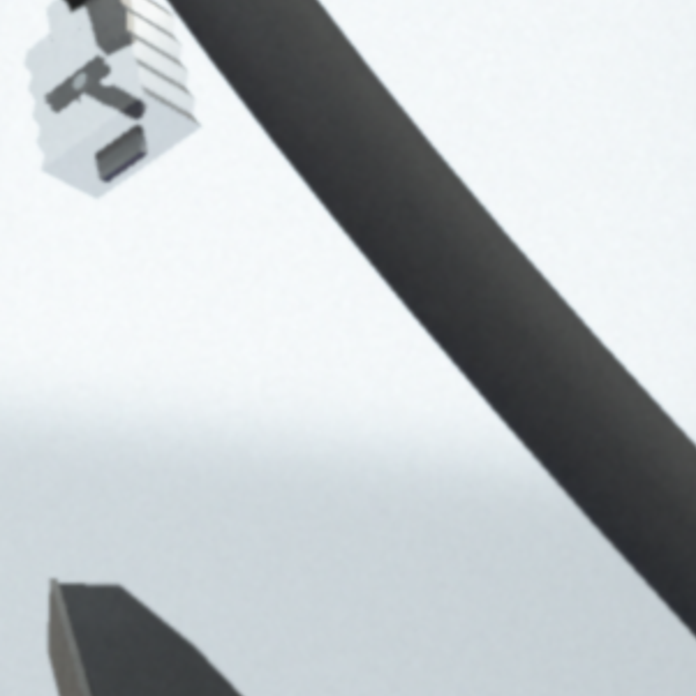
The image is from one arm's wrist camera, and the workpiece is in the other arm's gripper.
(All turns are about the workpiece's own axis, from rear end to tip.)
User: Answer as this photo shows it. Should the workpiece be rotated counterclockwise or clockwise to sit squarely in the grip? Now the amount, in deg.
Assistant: clockwise, 19°
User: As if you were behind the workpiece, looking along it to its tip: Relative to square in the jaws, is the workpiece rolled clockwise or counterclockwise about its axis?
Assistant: clockwise
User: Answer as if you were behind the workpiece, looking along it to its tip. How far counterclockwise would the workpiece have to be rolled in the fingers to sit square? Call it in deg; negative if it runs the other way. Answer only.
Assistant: 19
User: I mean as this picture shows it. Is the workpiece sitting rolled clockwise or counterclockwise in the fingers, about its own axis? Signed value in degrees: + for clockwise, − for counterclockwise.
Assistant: -19
